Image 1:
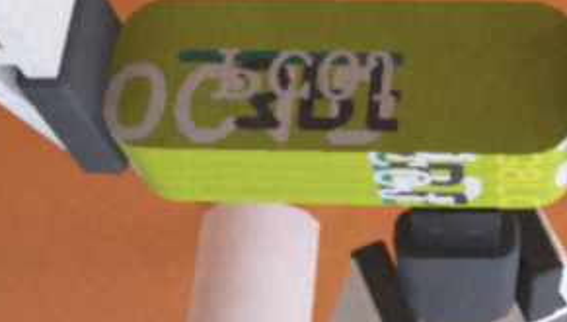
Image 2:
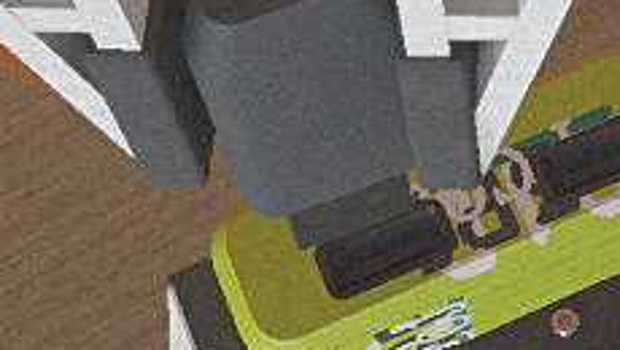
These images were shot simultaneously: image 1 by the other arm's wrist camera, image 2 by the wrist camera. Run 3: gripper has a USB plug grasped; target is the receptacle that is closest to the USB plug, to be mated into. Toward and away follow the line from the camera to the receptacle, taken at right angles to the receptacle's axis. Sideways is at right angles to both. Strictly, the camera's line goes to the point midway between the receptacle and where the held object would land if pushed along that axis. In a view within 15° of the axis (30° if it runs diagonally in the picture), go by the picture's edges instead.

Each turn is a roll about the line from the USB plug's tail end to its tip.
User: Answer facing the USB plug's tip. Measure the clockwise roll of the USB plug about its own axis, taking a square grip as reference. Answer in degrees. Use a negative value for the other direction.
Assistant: 23.7
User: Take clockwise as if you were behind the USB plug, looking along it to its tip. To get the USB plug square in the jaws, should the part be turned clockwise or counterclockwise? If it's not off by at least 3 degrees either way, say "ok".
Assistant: clockwise
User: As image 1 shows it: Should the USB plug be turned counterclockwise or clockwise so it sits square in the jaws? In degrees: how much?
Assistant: counterclockwise, 23.7 degrees
